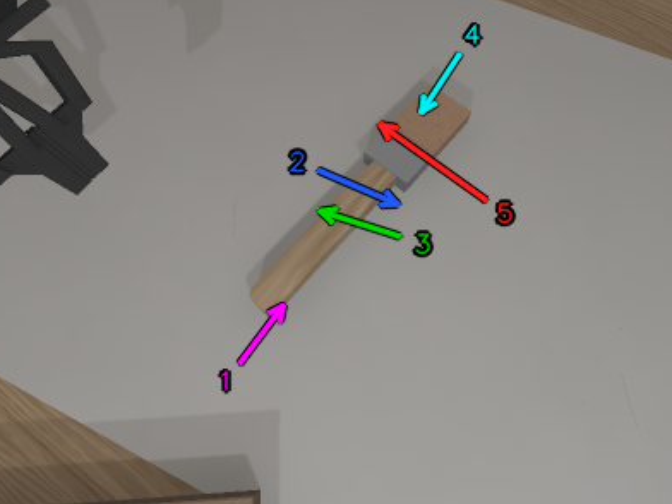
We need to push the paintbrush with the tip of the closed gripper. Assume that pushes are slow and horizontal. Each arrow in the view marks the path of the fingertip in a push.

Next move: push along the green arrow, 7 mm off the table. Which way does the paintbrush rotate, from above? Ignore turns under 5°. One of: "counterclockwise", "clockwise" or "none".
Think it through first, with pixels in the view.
The push goes from (399, 236) to (320, 211).
In the view, it goes mostly left.
The center of mass is at (376, 180).
The push's line passes below the center of mass.
Pushing left, below the center of mass, turns it clockwise.
Answer: clockwise
